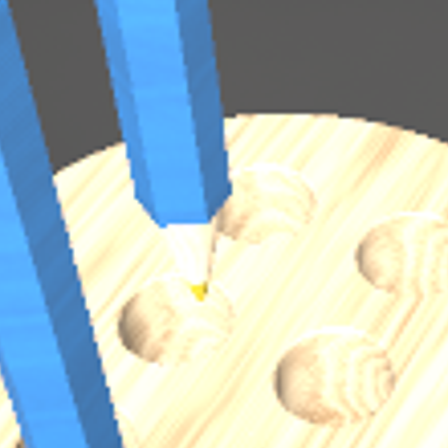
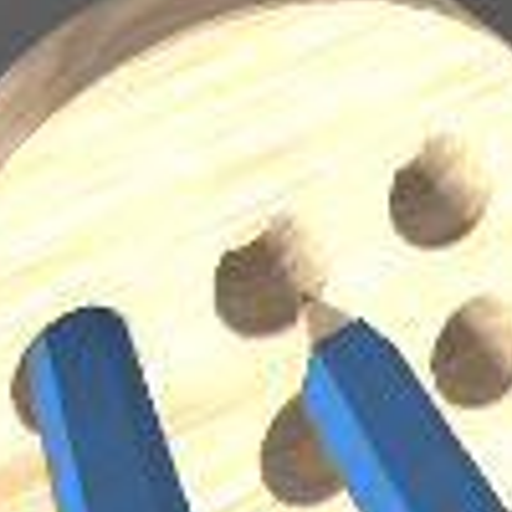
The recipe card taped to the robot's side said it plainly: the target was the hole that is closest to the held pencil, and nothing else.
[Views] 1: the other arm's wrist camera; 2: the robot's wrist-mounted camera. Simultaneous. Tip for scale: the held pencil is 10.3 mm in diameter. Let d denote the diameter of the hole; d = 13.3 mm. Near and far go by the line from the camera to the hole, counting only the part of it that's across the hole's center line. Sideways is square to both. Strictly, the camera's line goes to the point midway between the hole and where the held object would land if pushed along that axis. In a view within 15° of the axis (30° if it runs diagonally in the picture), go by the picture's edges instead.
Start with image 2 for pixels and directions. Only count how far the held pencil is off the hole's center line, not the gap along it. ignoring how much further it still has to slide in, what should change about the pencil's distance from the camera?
make it closer
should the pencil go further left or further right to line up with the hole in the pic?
further left
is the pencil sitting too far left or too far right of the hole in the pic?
too far right
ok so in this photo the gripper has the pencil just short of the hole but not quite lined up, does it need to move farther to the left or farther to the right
farther to the left
